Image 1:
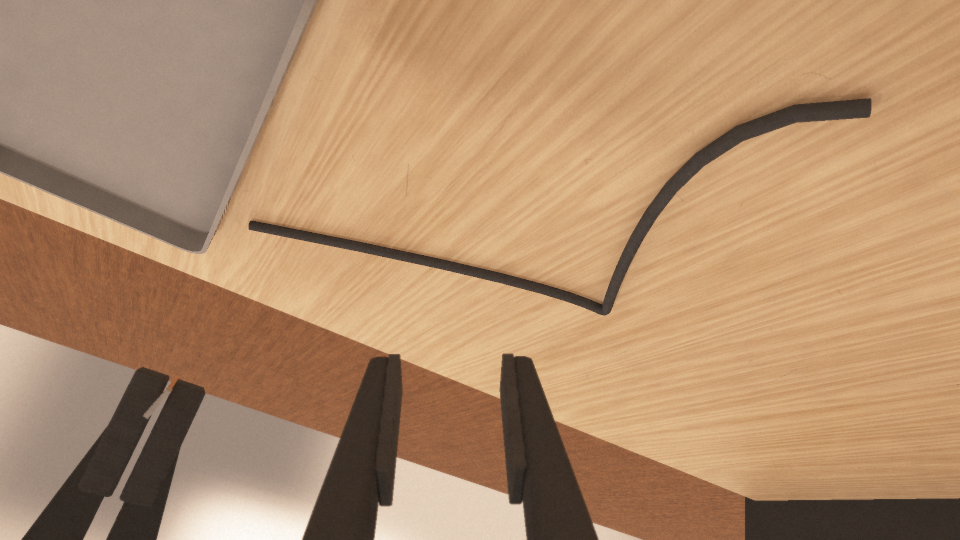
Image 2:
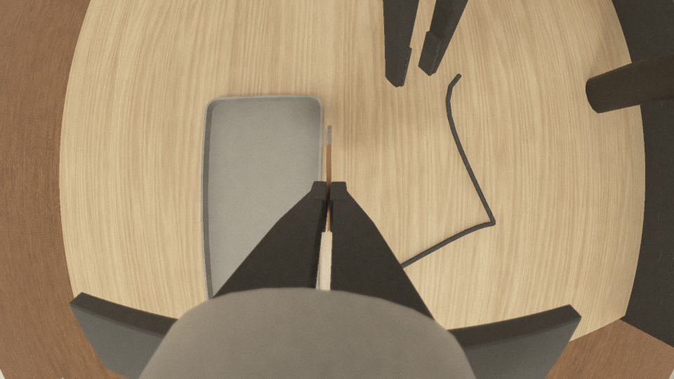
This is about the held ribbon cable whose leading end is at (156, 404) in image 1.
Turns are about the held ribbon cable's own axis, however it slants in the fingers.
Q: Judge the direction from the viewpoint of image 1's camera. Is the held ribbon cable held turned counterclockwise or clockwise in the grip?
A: clockwise
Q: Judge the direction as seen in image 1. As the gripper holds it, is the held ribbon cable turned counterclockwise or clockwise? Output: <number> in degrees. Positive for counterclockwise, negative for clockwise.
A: -16
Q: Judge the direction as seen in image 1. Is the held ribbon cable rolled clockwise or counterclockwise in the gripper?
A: clockwise
